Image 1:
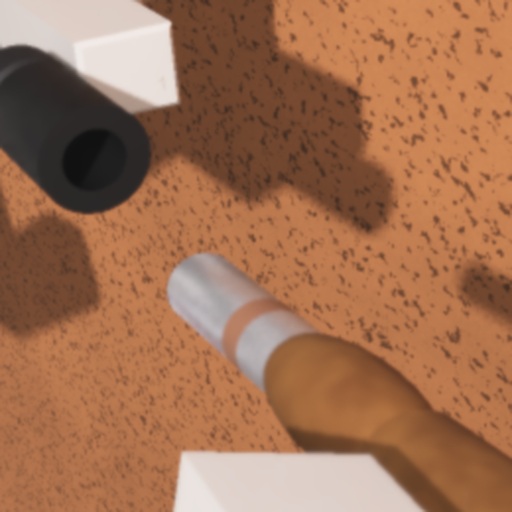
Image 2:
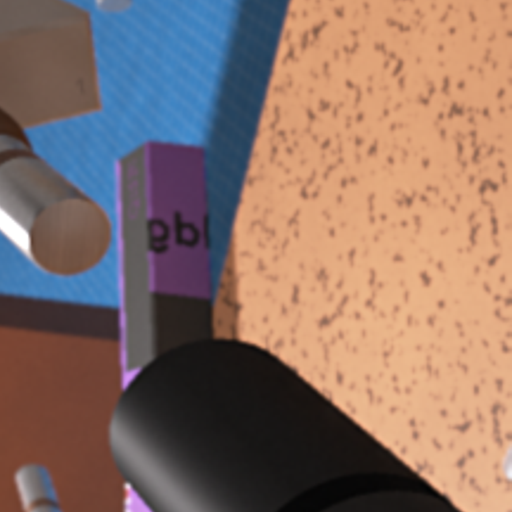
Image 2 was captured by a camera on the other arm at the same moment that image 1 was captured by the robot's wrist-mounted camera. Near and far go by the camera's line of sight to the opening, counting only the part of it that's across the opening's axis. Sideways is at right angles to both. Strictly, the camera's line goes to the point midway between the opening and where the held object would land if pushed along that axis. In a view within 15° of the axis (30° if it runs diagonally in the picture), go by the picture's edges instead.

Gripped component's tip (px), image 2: (70, 237)
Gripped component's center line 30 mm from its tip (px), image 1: (414, 464)
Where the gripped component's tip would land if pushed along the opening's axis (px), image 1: (99, 192)
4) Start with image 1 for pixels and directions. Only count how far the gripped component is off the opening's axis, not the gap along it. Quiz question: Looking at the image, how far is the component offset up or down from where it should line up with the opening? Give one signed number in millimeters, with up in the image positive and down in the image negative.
-2.4 mm
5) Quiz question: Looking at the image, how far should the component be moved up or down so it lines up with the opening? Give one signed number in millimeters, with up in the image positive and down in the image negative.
+2.4 mm
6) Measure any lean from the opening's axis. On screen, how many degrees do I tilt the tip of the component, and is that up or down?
2°, up
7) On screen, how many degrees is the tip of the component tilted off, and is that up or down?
2°, down
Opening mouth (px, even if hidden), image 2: (208, 426)
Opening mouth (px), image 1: (94, 160)
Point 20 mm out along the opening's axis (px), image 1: (180, 234)
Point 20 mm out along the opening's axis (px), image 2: (79, 299)
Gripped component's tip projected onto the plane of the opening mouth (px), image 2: (217, 371)
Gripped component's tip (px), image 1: (201, 285)
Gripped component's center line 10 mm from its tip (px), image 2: (23, 195)
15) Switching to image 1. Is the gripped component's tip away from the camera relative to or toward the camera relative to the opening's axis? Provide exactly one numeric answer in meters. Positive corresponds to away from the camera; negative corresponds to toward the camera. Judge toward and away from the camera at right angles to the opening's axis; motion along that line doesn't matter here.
0.0033
